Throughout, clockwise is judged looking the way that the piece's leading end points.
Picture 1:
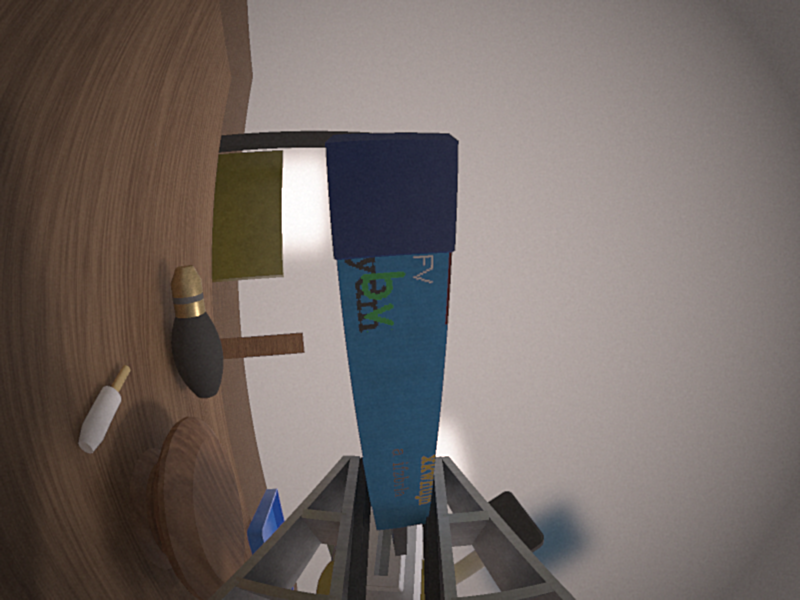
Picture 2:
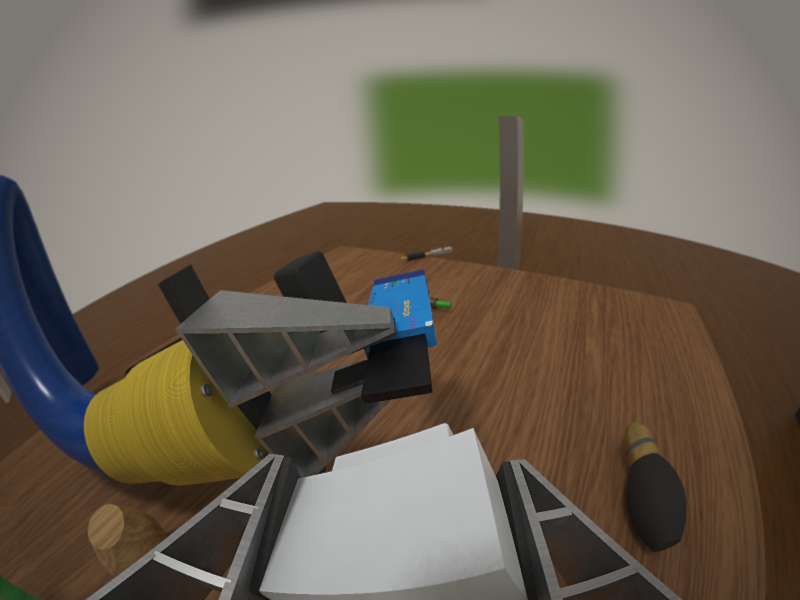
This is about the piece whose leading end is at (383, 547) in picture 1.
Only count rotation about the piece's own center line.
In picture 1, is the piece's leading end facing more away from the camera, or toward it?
Toward
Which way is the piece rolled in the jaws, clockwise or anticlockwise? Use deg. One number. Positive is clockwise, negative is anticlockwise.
-25.9
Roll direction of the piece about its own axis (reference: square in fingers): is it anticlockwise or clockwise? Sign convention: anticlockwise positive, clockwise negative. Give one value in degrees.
25.9
